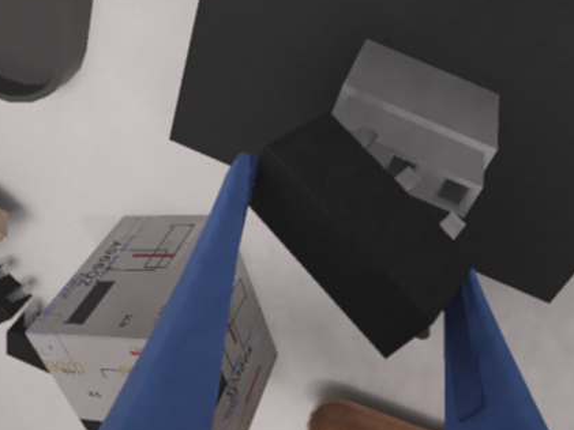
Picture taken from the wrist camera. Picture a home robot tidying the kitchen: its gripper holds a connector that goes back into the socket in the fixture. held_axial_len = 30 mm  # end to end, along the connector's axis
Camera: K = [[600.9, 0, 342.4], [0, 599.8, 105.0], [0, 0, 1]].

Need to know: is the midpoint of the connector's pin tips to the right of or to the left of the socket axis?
right
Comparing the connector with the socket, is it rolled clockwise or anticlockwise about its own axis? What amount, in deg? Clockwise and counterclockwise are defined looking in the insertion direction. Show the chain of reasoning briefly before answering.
Across its leading end, its midline runs from (362, 128) to (460, 229)
Matched to the socket, that would run from (355, 139) to (468, 219)
So it's rolled about 13° clockwise
Final answer: 13 degrees clockwise
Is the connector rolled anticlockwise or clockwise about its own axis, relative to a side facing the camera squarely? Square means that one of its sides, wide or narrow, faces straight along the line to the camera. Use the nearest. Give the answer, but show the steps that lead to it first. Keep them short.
Across its leading end, its midline runs from (362, 128) to (460, 229)
Square to the camera, that would run from (364, 126) to (457, 231)
So it's rolled about 3° anticlockwise
Final answer: anticlockwise
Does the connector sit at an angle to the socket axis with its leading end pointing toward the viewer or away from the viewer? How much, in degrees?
5 degrees away
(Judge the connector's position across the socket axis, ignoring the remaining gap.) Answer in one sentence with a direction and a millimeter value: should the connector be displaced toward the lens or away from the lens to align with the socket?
It should be displaced 3.8 mm away from the lens.
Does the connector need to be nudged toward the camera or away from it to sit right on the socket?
Away from it
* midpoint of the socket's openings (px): (400, 171)
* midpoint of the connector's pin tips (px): (409, 178)
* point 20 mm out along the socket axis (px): (383, 234)
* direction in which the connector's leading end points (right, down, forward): [0.53, -0.30, 0.79]
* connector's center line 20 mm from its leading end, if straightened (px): (393, 246)
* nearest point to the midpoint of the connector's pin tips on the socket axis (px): (395, 189)
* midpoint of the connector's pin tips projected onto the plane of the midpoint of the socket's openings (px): (414, 160)
